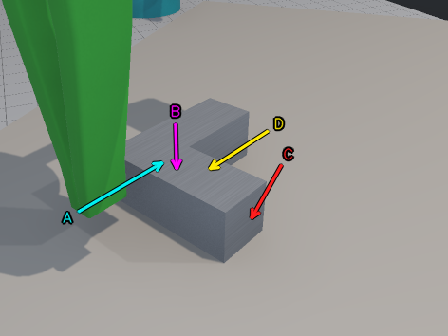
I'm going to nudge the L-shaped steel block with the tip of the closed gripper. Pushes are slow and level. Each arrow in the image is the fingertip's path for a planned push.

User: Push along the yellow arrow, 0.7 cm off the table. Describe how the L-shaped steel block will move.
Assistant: It slides along with almost no turn.
